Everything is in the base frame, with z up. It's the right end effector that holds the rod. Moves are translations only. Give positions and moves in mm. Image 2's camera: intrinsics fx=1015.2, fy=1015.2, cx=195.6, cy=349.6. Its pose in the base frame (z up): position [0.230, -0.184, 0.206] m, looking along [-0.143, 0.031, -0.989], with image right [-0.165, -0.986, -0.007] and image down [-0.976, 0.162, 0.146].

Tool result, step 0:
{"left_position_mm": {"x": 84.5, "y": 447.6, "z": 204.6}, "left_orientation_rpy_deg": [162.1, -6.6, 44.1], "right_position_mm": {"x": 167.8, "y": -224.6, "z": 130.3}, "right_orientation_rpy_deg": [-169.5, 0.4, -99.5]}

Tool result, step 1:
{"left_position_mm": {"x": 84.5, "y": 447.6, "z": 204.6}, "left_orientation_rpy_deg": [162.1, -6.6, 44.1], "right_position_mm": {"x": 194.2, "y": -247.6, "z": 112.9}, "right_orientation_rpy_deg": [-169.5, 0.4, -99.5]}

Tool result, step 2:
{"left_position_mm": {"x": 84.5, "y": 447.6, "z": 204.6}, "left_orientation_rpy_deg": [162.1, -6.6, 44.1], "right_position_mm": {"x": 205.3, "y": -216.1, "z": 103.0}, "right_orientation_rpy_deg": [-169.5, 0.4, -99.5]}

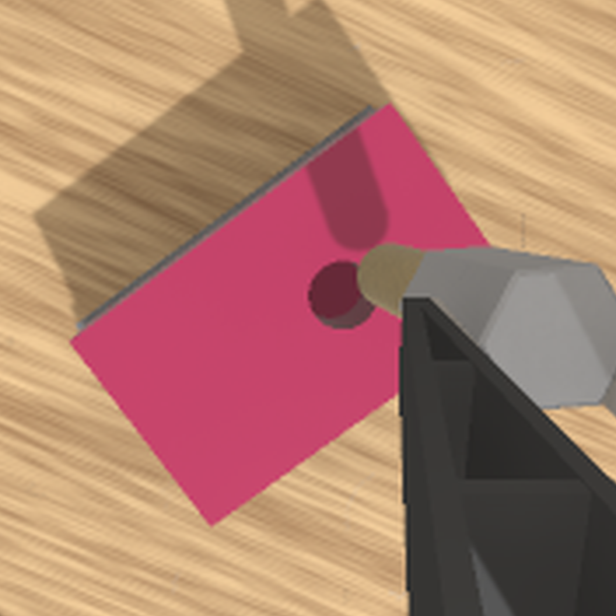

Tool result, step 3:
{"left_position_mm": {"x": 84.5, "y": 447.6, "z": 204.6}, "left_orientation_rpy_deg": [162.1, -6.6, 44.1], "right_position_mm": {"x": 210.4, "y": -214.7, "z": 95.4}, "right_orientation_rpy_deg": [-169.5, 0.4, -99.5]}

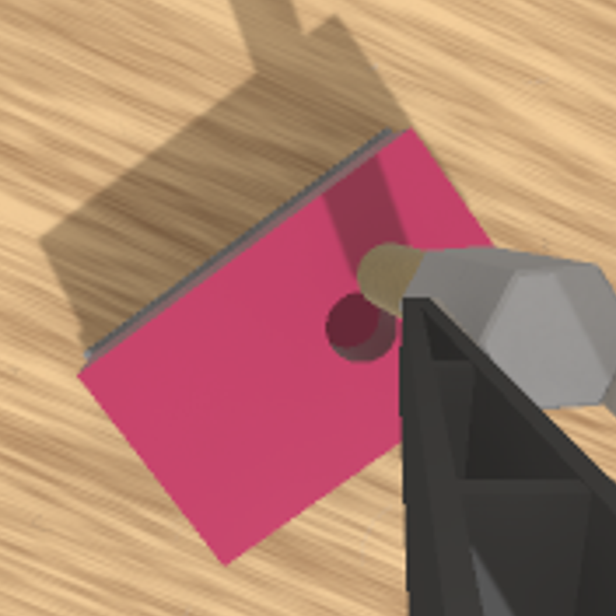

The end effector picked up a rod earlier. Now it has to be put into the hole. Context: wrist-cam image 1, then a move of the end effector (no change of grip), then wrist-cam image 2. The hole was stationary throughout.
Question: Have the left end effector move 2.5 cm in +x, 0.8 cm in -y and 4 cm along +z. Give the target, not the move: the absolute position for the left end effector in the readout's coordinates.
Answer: {"x": 109.5, "y": 439.6, "z": 244.6}
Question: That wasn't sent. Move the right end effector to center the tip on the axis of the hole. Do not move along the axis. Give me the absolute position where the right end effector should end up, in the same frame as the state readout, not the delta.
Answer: {"x": 202.1, "y": -209.4, "z": 95.4}
